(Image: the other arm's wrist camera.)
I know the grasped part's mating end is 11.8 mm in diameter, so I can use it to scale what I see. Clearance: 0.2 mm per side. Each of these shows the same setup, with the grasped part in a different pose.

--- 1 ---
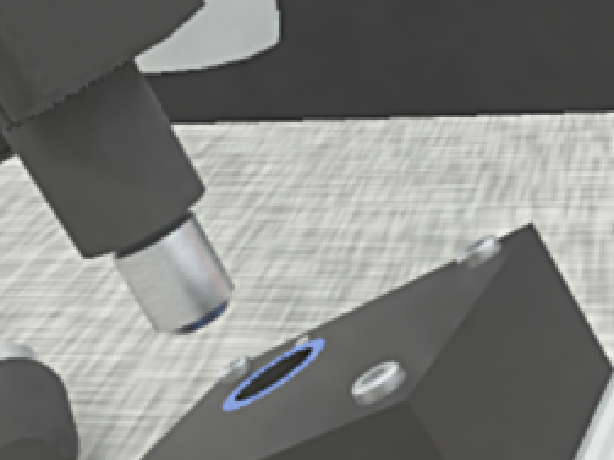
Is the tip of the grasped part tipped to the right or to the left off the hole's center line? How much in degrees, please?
Left, 4°
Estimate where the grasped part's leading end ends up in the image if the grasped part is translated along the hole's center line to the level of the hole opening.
[248, 385]
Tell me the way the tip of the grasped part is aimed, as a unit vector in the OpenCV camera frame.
[0.42, 0.78, 0.47]

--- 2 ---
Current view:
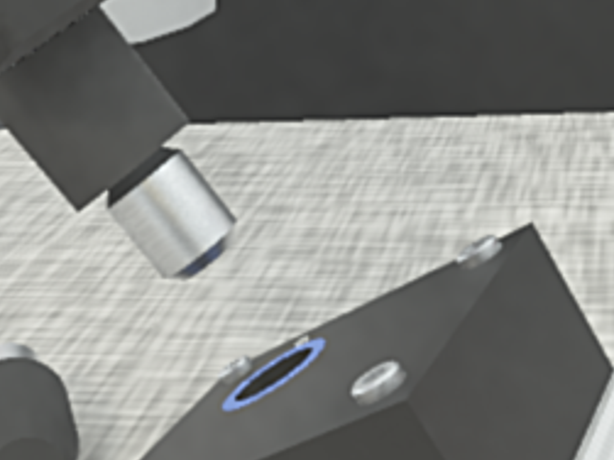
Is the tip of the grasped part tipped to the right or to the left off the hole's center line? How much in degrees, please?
Right, 5°
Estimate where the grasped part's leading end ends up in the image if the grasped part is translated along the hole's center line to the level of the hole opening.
[282, 367]
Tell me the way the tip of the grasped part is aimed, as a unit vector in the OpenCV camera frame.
[0.59, 0.72, 0.37]

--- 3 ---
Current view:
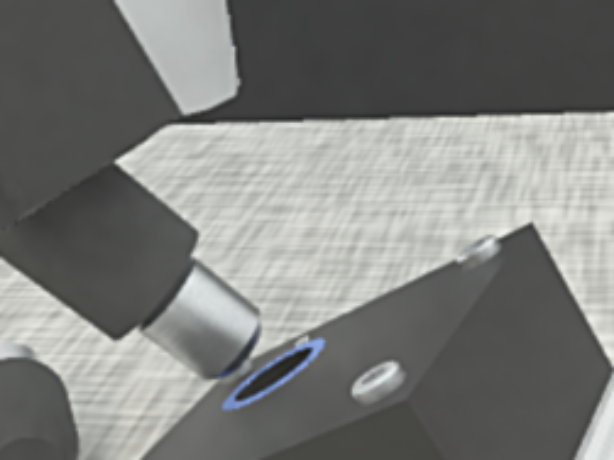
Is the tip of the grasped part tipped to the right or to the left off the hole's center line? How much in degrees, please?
Right, 17°
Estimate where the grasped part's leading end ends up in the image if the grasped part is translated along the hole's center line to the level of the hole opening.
[259, 378]
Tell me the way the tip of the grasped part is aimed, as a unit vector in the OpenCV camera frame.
[0.71, 0.54, 0.45]

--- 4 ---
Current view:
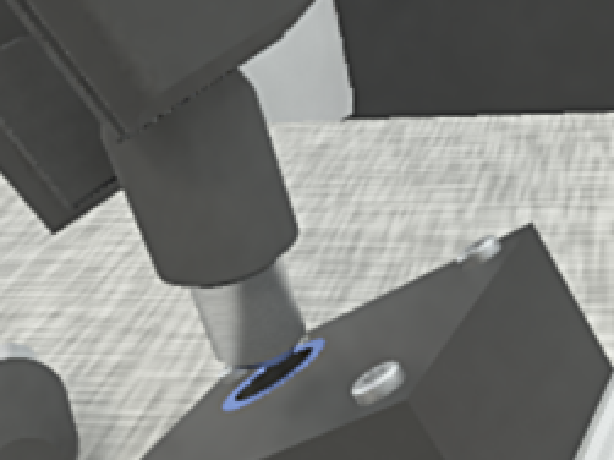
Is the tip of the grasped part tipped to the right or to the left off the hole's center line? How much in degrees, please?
Left, 13°
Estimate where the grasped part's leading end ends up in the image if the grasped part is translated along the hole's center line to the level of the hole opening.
[281, 377]
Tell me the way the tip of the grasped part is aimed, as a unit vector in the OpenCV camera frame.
[0.23, 0.78, 0.58]

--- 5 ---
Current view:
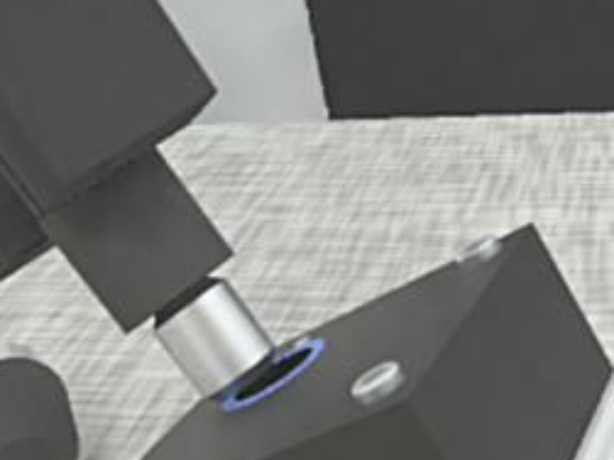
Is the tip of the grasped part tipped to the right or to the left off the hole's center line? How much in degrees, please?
Right, 3°
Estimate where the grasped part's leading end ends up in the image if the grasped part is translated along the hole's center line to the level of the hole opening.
[250, 386]
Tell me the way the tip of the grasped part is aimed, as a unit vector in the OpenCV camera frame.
[0.58, 0.78, 0.23]

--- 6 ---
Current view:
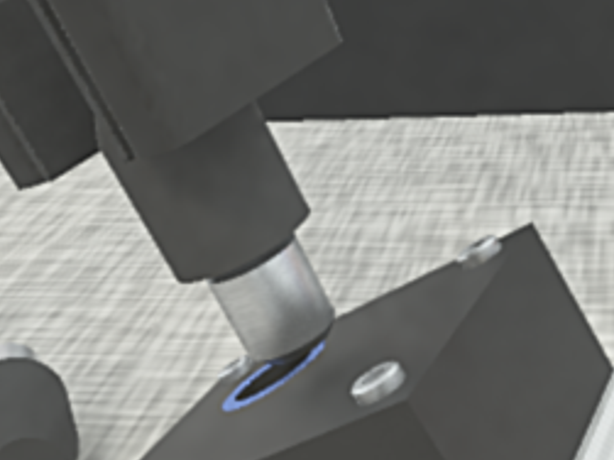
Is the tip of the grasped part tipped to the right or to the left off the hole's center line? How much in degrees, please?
Left, 5°
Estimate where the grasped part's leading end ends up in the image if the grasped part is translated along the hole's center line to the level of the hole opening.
[312, 365]
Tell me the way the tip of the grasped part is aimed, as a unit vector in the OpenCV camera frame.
[0.42, 0.78, 0.46]
